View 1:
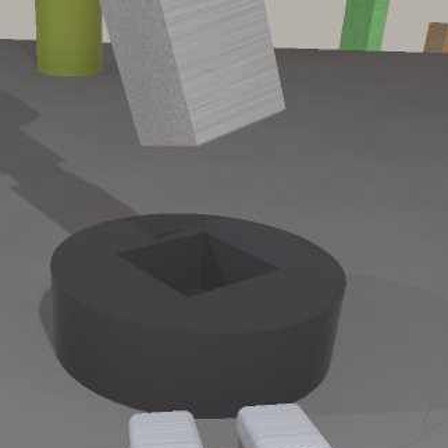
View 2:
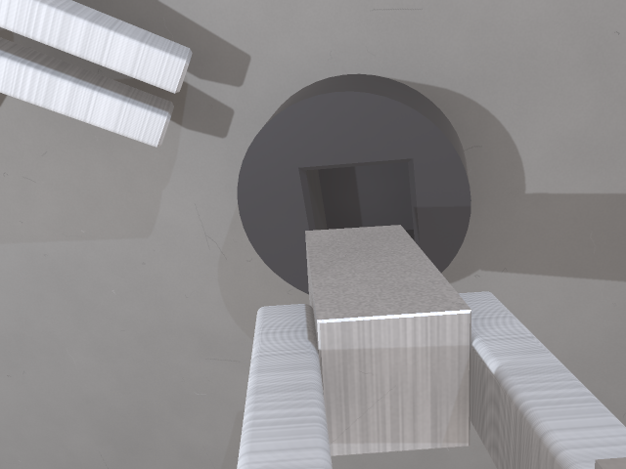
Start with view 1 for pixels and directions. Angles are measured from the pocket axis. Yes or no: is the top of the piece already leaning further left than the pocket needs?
yes

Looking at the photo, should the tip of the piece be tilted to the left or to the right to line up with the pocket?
To the left.

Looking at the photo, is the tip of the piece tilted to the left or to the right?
To the right.

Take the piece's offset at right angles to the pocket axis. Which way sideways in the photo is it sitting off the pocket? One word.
right

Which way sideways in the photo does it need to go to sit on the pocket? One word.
left

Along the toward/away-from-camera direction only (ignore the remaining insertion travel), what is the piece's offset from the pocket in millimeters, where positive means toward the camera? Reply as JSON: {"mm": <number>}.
{"mm": -3}

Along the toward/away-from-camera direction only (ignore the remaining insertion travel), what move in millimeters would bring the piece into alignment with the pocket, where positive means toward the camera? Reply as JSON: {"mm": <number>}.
{"mm": 3}

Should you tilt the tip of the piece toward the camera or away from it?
away

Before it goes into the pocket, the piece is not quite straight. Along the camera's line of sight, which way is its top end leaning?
Away from the camera

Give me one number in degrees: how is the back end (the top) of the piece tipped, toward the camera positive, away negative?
-3°
